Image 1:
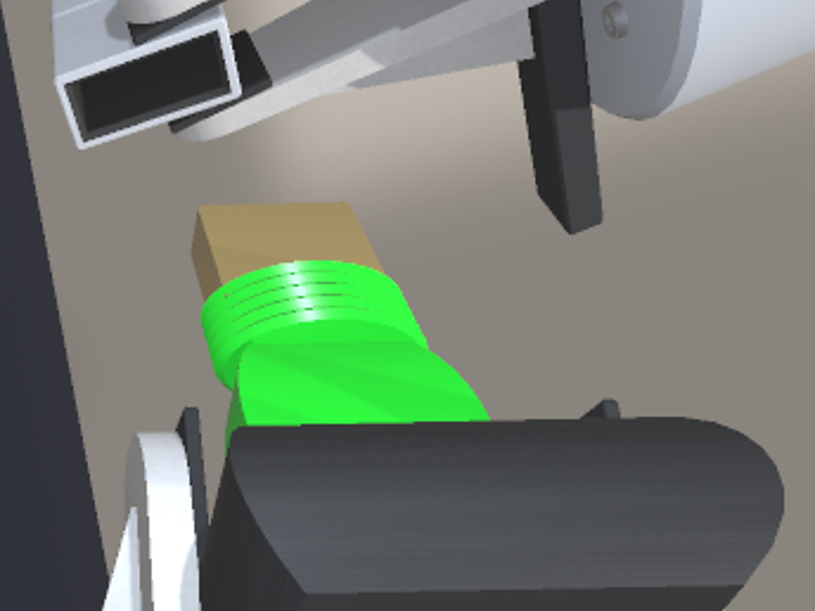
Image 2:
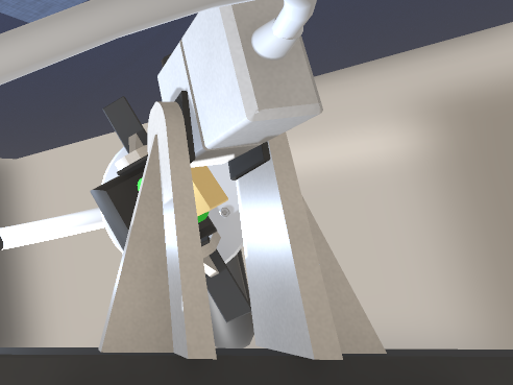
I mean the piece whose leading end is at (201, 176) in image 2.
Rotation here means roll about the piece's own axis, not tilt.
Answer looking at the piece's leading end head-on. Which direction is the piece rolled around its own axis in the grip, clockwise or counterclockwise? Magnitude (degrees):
counterclockwise, 0.8 deg
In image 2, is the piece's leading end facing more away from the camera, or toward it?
toward
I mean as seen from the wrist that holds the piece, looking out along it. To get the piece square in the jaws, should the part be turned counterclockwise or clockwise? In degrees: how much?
counterclockwise, 0.8 deg
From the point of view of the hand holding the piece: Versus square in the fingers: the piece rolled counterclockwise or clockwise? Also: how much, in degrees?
clockwise, 0.8 deg
